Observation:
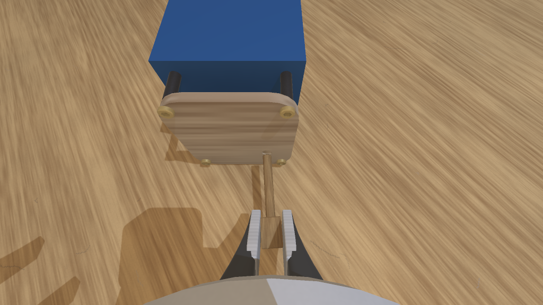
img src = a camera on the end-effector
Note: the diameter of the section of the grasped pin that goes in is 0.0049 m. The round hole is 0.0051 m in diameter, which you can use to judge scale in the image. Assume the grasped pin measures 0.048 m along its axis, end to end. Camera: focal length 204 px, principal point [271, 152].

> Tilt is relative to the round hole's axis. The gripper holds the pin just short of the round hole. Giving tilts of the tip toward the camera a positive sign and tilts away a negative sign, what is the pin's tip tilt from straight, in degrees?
+5°

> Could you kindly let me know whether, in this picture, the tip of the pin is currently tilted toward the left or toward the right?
The tip is tilted toward the left.

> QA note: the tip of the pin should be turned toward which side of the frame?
Right

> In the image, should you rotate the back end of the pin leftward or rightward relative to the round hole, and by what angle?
Leftward, 4°
